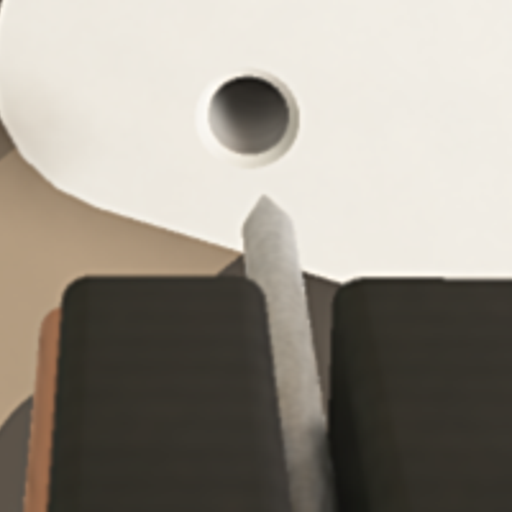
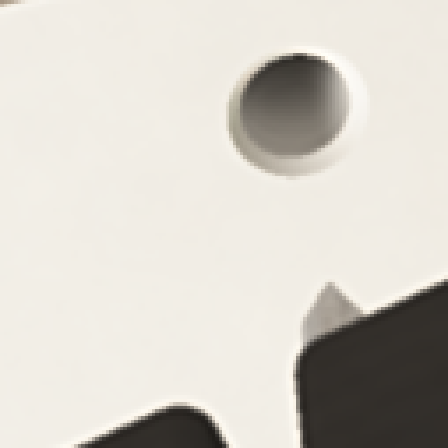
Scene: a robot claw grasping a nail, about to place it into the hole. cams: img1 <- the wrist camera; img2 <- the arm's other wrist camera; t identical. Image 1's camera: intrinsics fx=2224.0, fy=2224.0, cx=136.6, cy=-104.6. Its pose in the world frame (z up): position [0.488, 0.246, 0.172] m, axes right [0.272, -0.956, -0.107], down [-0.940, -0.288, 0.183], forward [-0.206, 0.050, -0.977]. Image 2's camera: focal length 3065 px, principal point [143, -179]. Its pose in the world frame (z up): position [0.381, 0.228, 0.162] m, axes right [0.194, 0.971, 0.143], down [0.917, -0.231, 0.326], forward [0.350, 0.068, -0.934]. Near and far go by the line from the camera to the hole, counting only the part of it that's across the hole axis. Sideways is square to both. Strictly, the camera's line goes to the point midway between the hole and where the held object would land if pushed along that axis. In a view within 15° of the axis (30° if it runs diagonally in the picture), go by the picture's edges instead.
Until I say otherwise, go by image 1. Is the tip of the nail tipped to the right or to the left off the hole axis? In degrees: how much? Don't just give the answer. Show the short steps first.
Tip at [264, 197]
30 mm back along its center line: [300, 471]
If it were straight, that would be at [230, 406]
The difference has a component of 80.8 px to the right
At about 22.07 px/mm, that's 80.8 / 22.07 = 3.7 mm
Its back end leans asin(3.7 / 30) = 7° that way, so its tip points to the left
Answer: 7° left
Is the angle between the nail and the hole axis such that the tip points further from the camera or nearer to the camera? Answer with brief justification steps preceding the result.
If it were straight, the nail would be seen about 19° from end-on
It's seen about 25° from end-on
Its back end leans 25 - 19 = 6° further from the camera, so its tip points nearer to the camera
Answer: nearer
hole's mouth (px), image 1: [247, 118]
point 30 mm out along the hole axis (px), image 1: [214, 279]
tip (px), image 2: [329, 286]
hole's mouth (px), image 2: [297, 111]
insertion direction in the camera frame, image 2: [-0.14, -0.33, 0.93]
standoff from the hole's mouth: 16.0 mm
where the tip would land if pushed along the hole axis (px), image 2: [262, 129]
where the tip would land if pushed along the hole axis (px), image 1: [276, 120]
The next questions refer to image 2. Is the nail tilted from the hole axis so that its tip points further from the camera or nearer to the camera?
further
